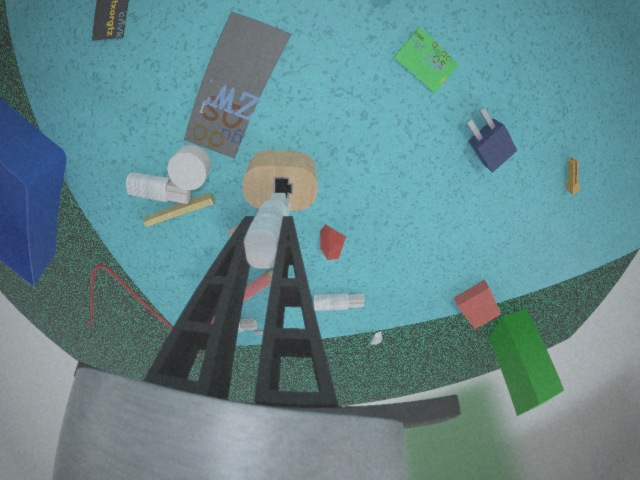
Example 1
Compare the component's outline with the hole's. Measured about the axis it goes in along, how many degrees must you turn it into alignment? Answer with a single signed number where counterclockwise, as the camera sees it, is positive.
-6 degrees

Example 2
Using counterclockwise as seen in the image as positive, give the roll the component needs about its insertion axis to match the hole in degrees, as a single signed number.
-6

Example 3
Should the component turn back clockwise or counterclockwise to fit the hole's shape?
clockwise

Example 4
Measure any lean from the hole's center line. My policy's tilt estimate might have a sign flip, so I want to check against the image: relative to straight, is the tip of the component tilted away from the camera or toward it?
The tip is tilted away from the camera.

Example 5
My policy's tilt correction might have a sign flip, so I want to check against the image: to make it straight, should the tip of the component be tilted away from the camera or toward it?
The tip should be tilted toward the camera.

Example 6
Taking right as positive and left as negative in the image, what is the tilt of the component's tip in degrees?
6°
